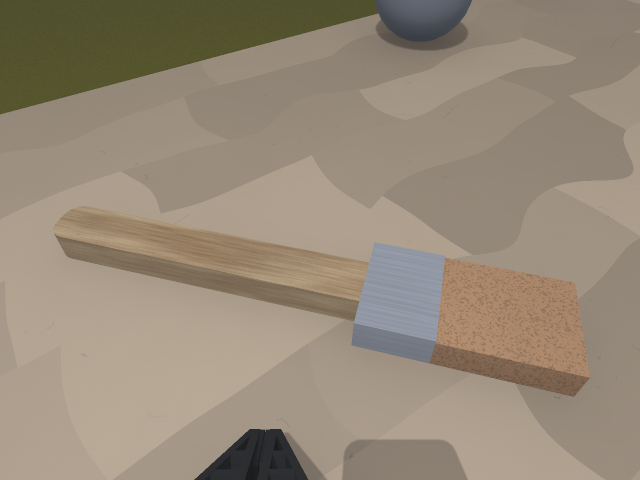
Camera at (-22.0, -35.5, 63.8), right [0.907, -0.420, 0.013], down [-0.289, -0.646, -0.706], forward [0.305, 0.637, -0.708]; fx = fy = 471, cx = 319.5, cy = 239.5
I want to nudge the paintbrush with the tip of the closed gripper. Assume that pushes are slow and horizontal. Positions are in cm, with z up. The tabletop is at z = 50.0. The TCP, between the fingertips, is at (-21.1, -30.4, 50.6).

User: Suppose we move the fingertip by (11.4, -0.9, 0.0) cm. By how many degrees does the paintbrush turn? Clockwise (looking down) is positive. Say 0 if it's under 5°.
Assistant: -12

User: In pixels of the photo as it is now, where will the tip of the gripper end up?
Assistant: (597, 331)

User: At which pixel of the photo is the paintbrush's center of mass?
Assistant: (340, 286)

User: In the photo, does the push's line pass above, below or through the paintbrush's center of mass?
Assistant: Below it
